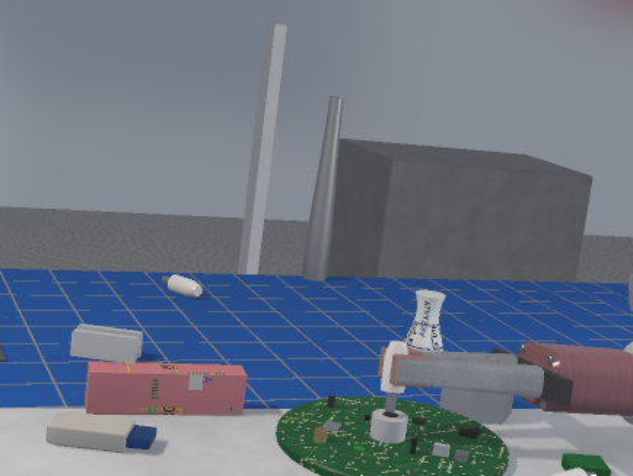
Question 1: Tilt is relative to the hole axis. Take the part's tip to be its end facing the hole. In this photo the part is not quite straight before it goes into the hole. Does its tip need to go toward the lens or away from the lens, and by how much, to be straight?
Away from the lens, 8°
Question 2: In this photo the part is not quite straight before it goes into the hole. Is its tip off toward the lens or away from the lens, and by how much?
Toward the lens, 8°
